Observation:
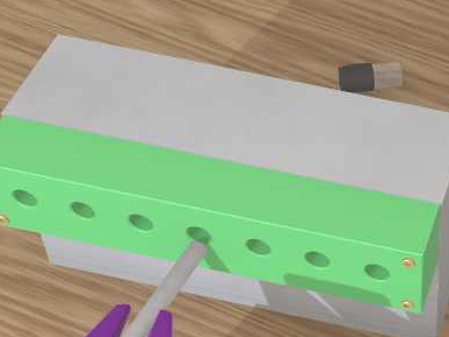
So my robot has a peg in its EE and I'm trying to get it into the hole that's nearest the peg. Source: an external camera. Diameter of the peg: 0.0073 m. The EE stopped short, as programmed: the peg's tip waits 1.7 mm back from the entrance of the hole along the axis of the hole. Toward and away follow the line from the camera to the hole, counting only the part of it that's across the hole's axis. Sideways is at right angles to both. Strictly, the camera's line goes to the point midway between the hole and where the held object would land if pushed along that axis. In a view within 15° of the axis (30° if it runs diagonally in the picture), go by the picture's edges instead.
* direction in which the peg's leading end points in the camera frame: [0.33, -0.66, 0.68]
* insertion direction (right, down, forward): [0.19, -0.69, 0.70]
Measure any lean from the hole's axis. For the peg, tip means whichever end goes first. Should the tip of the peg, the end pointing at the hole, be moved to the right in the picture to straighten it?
No
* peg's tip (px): (198, 247)
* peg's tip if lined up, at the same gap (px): (197, 239)
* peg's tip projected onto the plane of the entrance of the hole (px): (200, 244)
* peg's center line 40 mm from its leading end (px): (141, 326)
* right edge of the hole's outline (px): (210, 241)
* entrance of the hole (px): (199, 235)
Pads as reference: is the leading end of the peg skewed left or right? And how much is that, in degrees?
right, 13°
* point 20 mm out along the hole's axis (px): (178, 276)
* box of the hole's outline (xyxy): [187, 227, 211, 244]
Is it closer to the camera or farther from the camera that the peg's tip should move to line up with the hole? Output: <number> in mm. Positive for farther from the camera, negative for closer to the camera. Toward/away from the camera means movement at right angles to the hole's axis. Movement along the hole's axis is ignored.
-4.8
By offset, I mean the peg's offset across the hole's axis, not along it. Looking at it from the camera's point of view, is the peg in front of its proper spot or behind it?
behind
